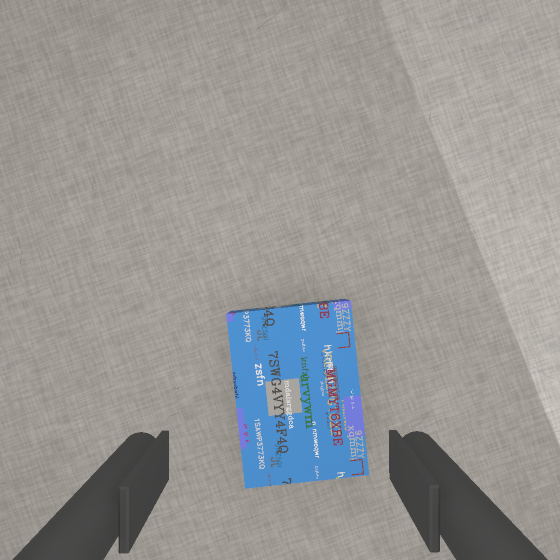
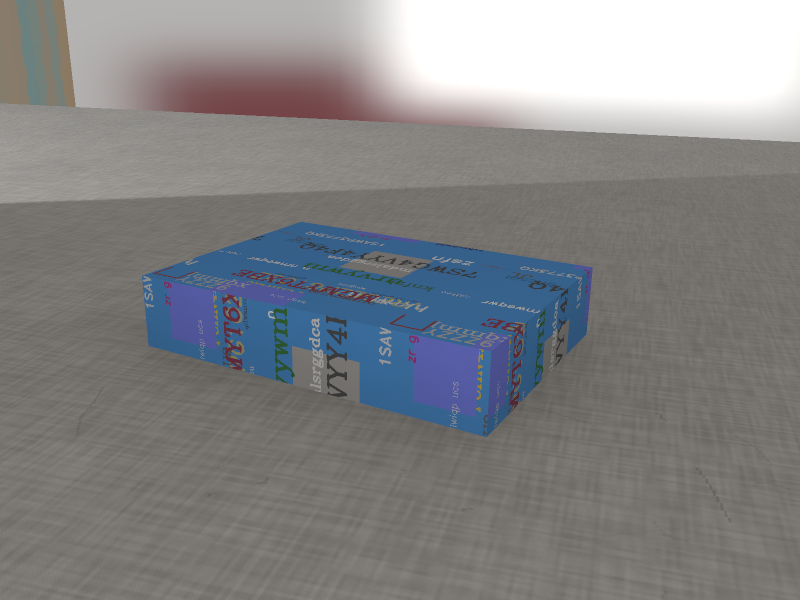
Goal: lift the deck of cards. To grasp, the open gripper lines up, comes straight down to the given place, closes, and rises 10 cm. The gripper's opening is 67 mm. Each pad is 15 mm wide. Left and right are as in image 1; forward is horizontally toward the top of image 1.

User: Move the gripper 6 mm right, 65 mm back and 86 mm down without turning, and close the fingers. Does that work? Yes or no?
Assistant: No

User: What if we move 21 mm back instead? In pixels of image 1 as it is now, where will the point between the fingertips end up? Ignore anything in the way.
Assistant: (279, 522)

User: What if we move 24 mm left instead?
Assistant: (201, 454)

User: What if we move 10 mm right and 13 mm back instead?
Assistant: (313, 496)

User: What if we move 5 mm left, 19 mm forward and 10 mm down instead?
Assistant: (263, 383)
